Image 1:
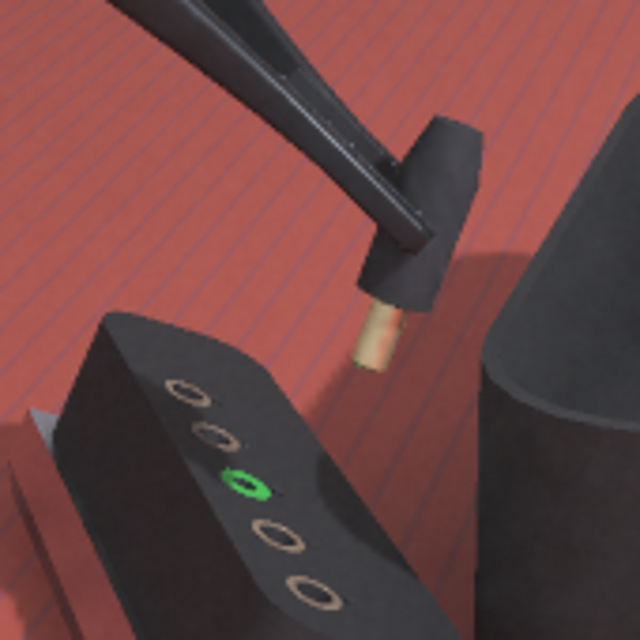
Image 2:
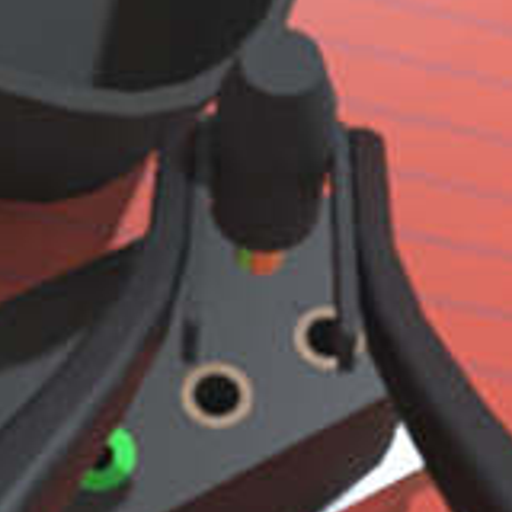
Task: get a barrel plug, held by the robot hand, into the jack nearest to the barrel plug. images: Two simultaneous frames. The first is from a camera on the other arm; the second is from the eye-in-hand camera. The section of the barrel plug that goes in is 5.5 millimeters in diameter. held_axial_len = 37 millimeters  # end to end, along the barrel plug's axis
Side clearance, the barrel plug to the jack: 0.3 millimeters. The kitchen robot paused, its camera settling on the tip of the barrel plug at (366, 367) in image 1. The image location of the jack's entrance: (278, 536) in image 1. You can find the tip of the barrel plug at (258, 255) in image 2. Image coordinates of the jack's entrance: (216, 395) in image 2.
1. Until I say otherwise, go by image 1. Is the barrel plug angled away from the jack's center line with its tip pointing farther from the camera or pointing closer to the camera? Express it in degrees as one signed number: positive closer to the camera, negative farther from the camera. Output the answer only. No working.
+1
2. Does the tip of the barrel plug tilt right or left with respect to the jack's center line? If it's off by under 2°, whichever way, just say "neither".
right
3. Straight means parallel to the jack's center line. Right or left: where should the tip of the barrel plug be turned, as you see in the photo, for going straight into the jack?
left
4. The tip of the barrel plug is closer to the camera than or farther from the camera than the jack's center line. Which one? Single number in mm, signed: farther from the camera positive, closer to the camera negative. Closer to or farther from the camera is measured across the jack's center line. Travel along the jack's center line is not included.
-3.1
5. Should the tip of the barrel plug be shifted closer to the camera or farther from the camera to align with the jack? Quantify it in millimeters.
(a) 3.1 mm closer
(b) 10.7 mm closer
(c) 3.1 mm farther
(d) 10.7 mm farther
c
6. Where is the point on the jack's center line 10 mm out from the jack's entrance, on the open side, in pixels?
(305, 478)
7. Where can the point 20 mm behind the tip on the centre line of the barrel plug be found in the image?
(416, 237)
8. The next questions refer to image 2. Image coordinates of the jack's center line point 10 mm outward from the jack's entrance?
(220, 354)
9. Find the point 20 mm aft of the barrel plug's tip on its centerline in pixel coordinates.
(270, 158)
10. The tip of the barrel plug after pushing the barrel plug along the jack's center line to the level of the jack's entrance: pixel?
(242, 389)
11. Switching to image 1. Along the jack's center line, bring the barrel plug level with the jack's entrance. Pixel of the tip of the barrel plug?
(279, 545)
